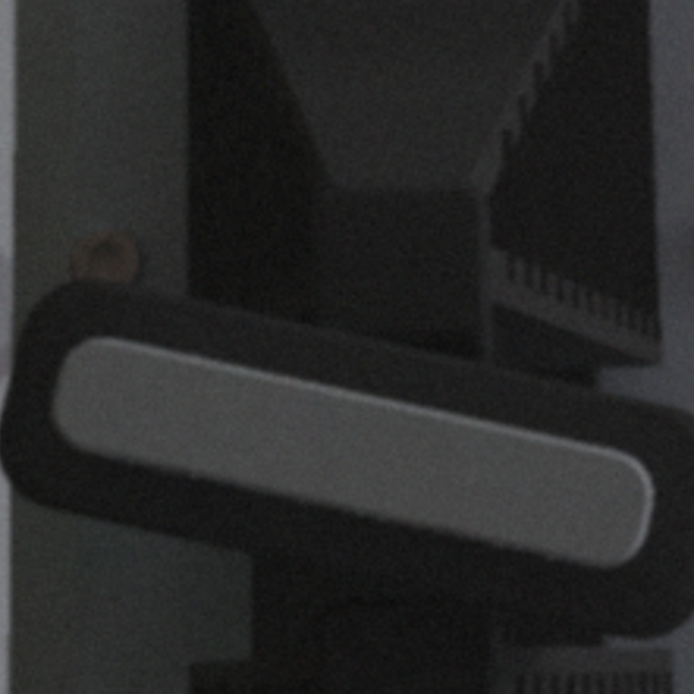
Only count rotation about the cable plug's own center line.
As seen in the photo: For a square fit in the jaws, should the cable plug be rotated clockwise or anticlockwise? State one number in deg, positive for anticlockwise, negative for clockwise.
14
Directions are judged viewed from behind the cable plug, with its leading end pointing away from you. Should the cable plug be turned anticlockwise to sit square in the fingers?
No
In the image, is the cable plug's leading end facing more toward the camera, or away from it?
Toward
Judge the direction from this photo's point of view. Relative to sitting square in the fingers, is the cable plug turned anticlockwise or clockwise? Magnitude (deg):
14° clockwise
